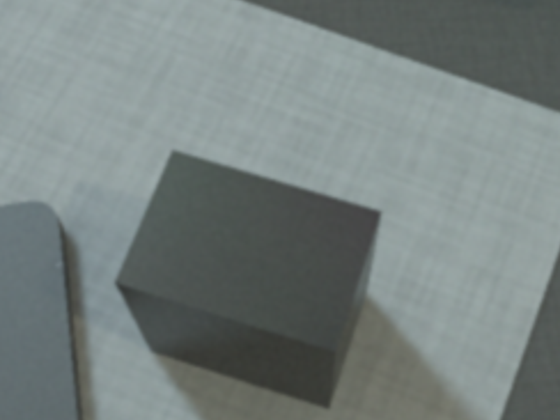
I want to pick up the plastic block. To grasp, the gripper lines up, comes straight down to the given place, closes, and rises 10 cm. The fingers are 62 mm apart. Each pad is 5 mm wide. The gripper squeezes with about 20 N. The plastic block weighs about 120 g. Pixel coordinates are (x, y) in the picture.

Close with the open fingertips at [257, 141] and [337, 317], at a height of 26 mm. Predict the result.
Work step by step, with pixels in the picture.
Way in: a finger hits the plastic block at [351, 274].
Answer: A finger hits the plastic block on the way in.
